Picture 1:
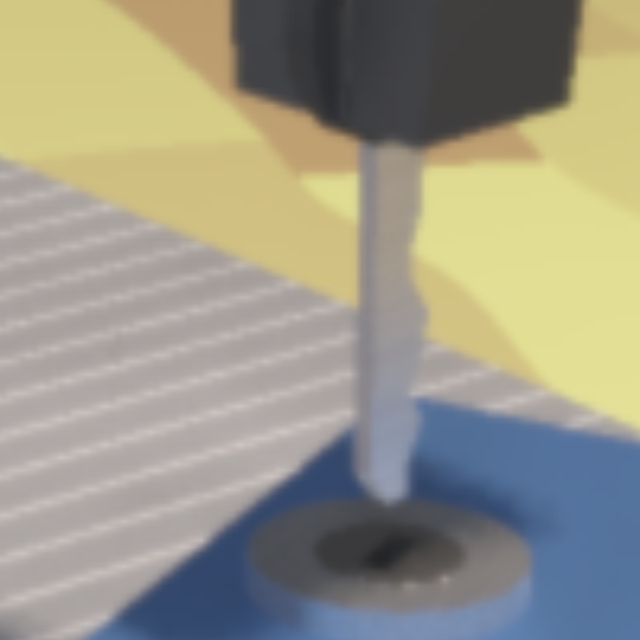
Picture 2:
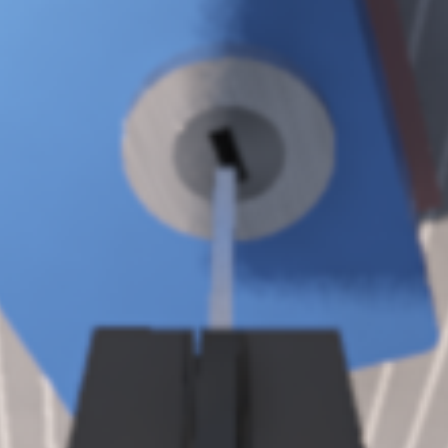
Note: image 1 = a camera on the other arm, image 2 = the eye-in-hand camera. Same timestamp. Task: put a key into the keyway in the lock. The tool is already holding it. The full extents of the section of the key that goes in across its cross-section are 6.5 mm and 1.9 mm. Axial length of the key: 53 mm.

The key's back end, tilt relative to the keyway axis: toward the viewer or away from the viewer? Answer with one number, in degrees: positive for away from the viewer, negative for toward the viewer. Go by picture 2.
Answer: -3
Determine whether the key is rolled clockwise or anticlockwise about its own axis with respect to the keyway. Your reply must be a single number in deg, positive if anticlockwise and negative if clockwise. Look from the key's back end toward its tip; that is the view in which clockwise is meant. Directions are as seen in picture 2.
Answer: -19
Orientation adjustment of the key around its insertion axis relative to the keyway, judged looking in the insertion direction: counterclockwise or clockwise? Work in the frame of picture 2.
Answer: counterclockwise
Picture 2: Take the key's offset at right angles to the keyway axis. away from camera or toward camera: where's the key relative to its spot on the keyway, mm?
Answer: toward camera, 1 mm
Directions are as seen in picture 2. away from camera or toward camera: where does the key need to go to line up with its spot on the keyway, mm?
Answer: away from camera, 1 mm
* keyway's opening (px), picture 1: (389, 553)
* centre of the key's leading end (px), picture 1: (389, 495)
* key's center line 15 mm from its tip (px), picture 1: (393, 325)
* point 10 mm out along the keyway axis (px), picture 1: (395, 439)
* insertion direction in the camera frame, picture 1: [-0.04, 0.90, 0.44]
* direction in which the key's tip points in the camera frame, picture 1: [-0.02, 0.87, 0.49]
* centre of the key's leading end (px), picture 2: (225, 179)
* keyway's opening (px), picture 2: (228, 156)
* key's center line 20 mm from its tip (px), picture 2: (221, 298)
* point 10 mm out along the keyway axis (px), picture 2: (229, 213)
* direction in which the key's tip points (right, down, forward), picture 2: [0.01, -0.74, 0.68]
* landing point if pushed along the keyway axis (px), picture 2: (224, 149)
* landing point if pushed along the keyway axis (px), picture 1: (386, 557)
